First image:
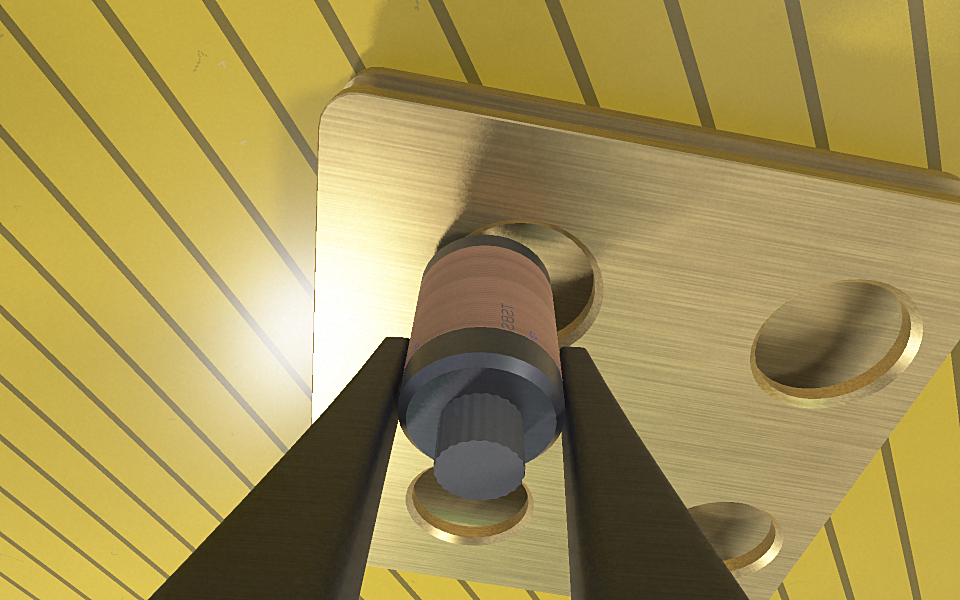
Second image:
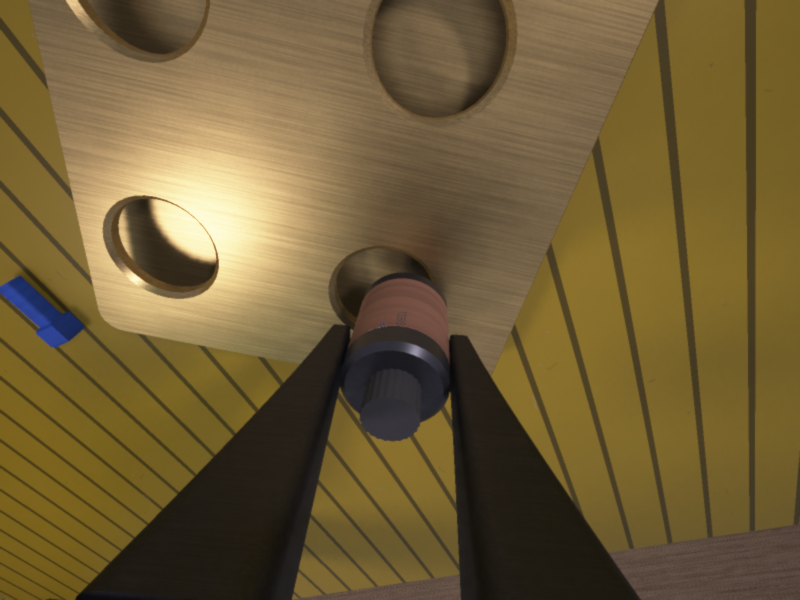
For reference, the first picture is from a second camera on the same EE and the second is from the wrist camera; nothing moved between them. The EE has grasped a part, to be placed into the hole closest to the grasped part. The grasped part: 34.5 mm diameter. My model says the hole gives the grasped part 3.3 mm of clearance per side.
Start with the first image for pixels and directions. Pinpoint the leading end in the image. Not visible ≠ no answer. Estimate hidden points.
(486, 287)
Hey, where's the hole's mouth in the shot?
(519, 294)
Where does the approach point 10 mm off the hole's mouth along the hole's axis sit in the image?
(519, 315)
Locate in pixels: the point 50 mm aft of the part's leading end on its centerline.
(480, 427)
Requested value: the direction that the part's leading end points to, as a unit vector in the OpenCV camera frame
[0.02, -0.57, 0.82]
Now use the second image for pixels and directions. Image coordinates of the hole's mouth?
(383, 296)
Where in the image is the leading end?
(404, 308)
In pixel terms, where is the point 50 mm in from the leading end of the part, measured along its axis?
(393, 393)
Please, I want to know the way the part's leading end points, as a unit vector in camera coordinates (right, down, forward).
[0.08, -0.49, 0.87]
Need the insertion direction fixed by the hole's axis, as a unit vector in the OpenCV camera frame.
[0.06, -0.53, 0.84]
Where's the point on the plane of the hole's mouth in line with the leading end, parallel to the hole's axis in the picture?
(405, 304)
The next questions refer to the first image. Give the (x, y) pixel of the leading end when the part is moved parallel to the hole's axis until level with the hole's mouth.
(486, 282)
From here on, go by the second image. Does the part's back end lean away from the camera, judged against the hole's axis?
no
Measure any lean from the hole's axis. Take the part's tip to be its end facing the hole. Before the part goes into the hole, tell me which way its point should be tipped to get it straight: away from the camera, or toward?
Toward
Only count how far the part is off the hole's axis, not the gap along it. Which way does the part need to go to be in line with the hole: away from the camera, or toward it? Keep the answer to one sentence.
It needs to go toward the camera.
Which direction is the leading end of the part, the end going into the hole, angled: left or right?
right
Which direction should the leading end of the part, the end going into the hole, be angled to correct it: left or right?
left
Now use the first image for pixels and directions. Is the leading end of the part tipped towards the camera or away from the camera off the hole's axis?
towards
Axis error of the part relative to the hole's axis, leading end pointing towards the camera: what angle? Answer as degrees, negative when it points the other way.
2.6
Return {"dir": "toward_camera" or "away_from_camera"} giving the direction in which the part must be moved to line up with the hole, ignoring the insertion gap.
{"dir": "away_from_camera"}
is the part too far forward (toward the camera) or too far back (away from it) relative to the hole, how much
too far forward, 3 mm
